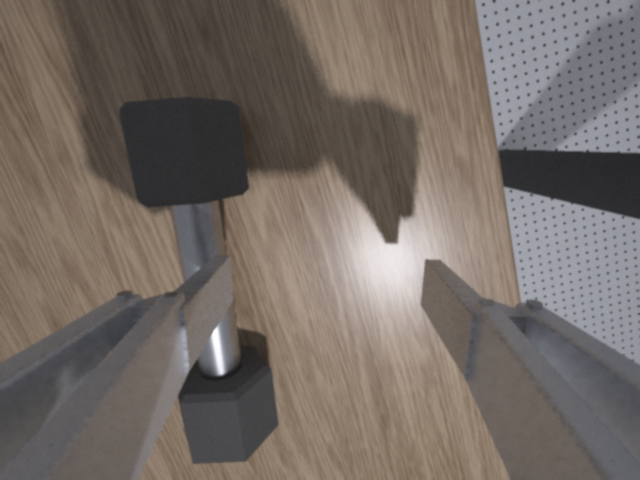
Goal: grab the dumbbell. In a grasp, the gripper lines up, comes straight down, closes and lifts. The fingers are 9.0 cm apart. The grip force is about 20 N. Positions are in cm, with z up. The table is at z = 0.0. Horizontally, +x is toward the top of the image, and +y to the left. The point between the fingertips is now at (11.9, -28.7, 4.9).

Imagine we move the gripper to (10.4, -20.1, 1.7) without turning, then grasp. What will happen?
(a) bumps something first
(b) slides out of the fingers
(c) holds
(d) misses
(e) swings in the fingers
c
